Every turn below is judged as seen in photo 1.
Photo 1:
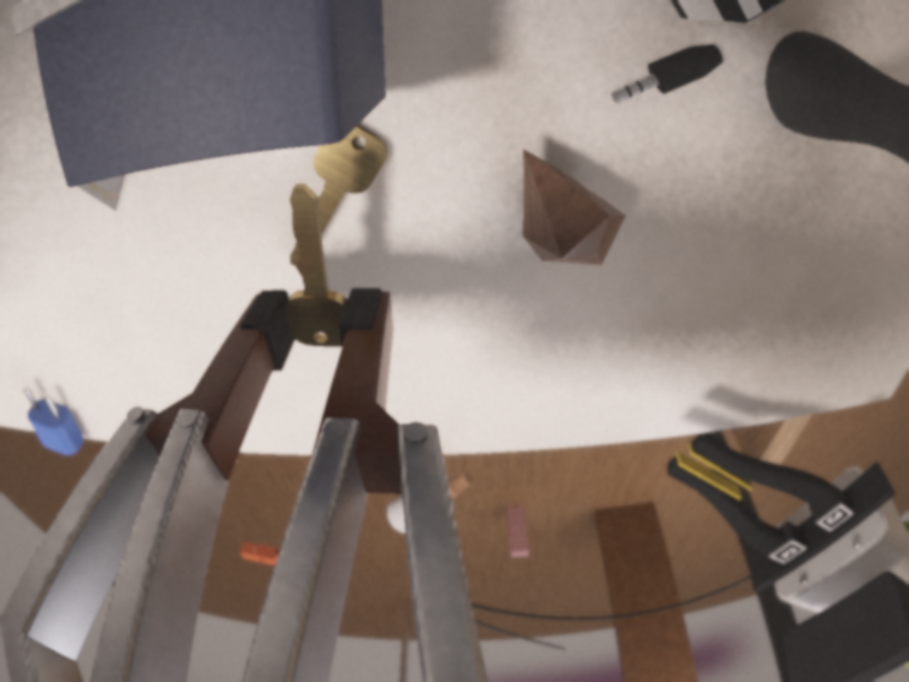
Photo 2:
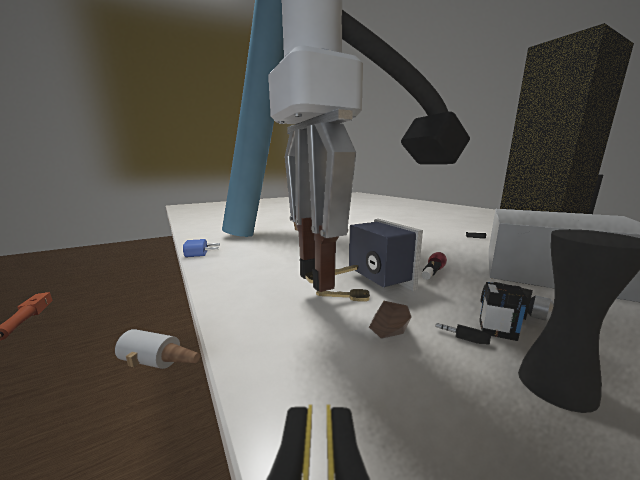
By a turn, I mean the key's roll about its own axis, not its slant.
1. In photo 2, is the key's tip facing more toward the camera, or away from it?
away
